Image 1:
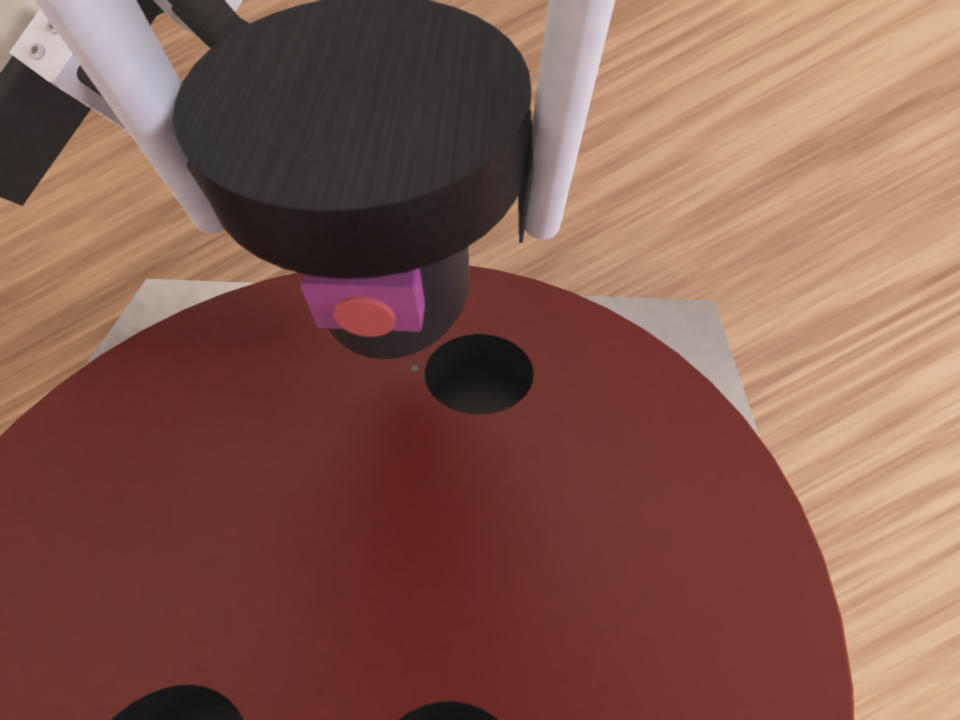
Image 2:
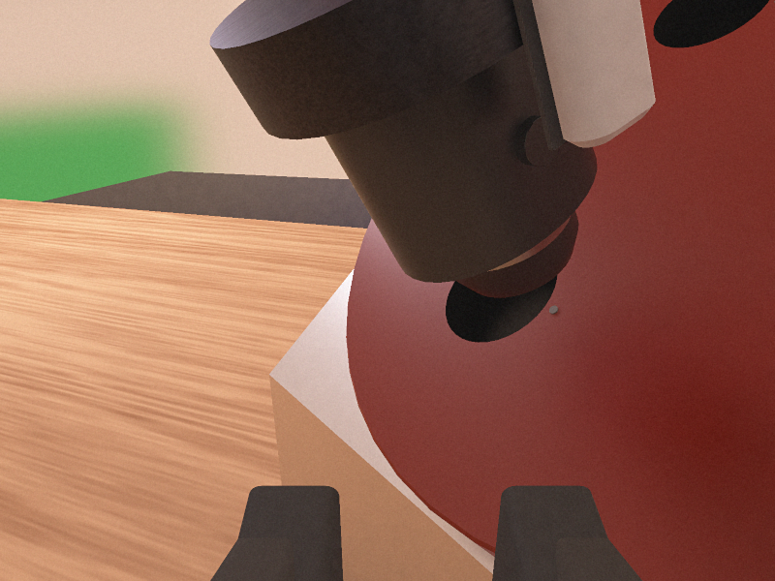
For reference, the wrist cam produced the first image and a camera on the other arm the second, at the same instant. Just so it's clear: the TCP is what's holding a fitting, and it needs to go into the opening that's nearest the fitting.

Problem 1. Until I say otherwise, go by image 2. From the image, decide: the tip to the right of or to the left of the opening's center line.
Right

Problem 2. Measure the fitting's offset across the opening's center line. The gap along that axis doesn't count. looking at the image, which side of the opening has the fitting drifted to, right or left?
right
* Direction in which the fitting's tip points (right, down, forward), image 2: [0.44, 0.72, 0.54]
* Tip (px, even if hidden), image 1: (402, 315)

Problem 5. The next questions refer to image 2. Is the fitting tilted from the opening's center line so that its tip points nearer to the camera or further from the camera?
Nearer

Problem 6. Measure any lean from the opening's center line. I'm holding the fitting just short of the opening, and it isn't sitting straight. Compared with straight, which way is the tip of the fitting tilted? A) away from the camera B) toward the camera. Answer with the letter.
B
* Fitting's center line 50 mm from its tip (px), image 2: (413, 25)
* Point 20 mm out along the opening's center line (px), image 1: (479, 317)
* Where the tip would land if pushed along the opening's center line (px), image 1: (408, 368)
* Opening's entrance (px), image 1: (479, 371)
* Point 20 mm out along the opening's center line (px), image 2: (455, 237)
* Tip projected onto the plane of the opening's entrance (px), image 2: (559, 313)
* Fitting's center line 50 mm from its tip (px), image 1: (368, 152)
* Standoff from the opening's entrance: 19.5 mm

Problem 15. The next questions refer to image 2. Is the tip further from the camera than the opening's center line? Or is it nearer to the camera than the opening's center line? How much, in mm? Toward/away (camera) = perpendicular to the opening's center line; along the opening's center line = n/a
Nearer, 18.1 mm
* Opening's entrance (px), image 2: (498, 289)
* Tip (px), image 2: (518, 258)

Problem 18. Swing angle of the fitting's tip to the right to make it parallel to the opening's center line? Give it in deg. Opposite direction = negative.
11

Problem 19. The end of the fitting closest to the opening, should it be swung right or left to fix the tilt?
It should be swung right.

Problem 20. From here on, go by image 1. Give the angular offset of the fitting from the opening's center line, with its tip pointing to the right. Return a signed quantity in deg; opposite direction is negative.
2

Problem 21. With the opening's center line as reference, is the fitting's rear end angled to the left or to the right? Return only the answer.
Left
